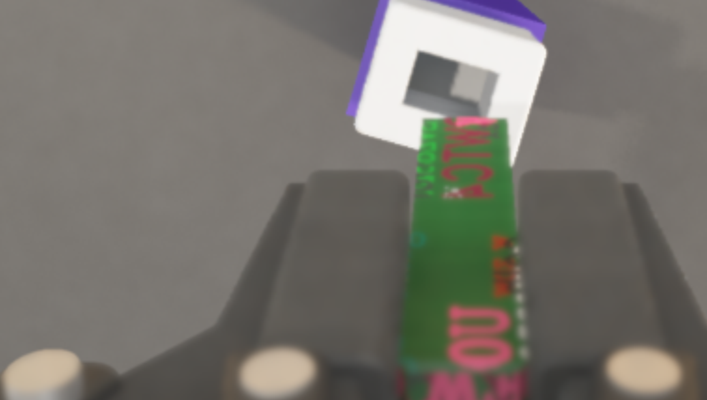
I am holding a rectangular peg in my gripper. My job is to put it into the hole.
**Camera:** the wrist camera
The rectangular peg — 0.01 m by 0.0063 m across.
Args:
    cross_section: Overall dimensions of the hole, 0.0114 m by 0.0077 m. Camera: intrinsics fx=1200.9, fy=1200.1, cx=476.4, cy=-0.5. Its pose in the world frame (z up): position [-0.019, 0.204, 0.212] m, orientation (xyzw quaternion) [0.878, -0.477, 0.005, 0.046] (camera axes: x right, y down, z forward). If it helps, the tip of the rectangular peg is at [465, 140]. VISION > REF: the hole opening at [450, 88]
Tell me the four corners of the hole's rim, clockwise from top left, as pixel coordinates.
[417, 49], [500, 73], [483, 128], [400, 104]

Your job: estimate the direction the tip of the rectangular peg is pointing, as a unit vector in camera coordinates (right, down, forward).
[-0.01, -0.30, 0.96]

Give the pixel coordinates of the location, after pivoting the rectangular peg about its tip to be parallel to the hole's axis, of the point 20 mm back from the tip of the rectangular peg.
[473, 177]

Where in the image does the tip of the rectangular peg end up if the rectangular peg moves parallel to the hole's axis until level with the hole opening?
[459, 114]

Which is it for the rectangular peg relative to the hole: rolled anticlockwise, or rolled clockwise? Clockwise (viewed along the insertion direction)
Anticlockwise

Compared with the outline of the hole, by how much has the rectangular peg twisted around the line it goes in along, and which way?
Anticlockwise, 17°.

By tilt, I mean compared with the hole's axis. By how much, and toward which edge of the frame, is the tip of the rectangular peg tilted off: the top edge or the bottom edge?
13° toward the top edge

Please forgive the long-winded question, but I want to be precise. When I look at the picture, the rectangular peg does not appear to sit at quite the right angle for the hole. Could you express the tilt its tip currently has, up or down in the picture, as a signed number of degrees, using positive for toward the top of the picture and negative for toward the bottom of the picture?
+13°

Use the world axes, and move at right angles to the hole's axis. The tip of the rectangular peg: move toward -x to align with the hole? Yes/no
No

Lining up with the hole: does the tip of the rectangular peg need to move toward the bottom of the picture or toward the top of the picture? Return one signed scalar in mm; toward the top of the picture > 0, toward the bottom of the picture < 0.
3

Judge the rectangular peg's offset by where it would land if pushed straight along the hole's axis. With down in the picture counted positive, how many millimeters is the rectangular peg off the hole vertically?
3 mm

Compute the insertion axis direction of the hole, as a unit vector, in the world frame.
[0.00, 0.00, -1.00]

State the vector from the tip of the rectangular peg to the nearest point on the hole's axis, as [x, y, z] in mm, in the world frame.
[2.3, 2.9, 0.0]
